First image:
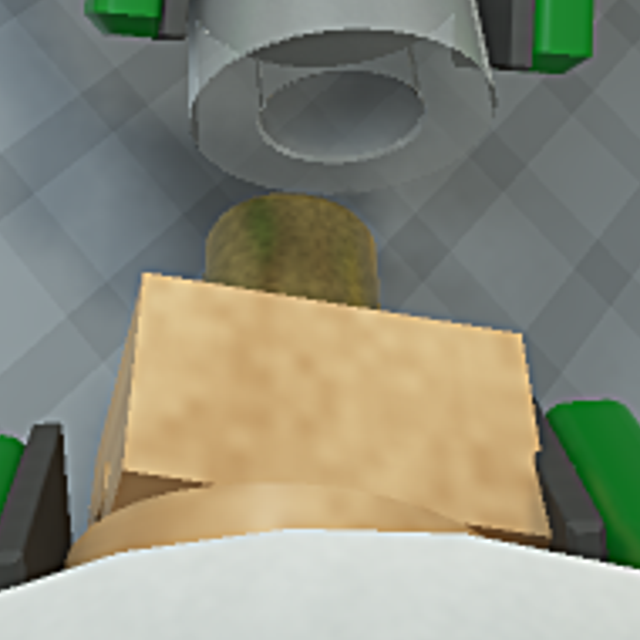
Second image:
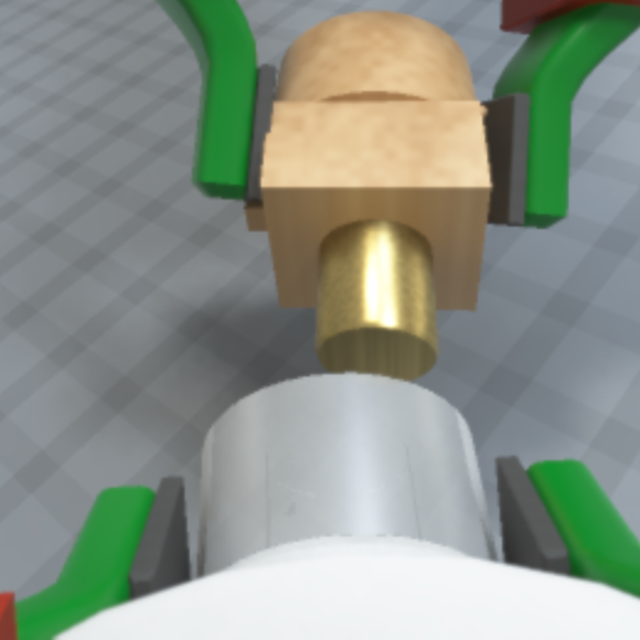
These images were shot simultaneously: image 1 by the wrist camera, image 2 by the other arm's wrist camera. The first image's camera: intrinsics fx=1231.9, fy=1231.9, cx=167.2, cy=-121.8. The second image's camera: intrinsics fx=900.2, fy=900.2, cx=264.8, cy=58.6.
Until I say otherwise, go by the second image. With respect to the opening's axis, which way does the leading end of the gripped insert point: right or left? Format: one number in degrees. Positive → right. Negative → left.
-6.1
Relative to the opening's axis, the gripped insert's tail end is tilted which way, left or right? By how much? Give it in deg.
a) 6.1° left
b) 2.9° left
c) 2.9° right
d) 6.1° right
d
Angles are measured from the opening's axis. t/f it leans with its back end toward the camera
true
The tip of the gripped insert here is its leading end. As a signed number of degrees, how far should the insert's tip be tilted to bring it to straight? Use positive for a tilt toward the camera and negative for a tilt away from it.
+8.1°
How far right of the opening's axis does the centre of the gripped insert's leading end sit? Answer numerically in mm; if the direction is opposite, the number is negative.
+5.8
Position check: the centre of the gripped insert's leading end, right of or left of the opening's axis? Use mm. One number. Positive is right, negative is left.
+5.8
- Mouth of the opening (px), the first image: [341, 119]
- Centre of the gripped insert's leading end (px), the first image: [290, 243]
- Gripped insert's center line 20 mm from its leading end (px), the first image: [291, 460]
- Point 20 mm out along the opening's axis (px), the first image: [364, 317]
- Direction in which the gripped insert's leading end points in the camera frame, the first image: [0.08, -0.61, 0.79]
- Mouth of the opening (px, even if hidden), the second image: [337, 455]
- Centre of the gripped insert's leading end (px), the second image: [376, 357]
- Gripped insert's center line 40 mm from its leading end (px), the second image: [373, 117]
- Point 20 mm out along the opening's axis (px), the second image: [325, 311]
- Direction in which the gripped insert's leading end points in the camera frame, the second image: [-0.08, 0.69, -0.72]
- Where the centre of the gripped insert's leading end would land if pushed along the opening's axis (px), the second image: [389, 457]
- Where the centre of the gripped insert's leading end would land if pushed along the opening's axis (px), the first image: [281, 119]
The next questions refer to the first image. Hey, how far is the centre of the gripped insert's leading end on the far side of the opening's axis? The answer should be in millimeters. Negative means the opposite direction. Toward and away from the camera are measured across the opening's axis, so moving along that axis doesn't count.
-0.8
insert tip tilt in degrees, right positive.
3.3
